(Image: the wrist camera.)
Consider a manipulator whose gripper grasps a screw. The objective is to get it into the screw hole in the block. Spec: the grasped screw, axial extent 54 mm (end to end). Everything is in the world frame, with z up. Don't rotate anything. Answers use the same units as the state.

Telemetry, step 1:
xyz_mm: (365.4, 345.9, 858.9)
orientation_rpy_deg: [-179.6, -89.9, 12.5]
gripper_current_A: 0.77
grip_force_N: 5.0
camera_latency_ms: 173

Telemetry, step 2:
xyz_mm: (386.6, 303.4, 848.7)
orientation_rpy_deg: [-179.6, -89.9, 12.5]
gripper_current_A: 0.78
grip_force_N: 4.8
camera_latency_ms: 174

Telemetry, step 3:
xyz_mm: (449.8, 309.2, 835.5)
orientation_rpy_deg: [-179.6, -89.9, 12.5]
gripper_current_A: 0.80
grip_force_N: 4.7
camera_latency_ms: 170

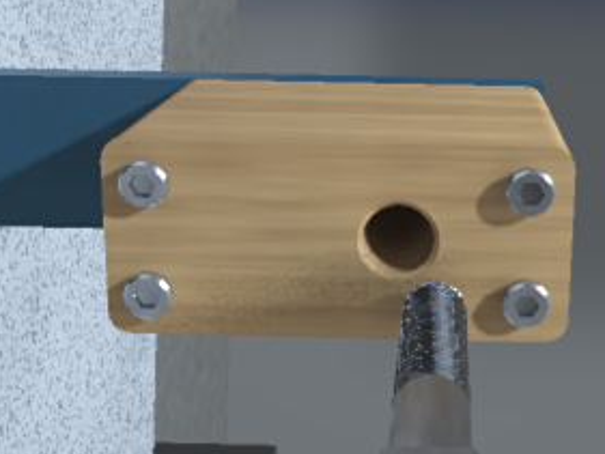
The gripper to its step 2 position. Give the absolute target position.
(386.6, 303.4, 848.7)
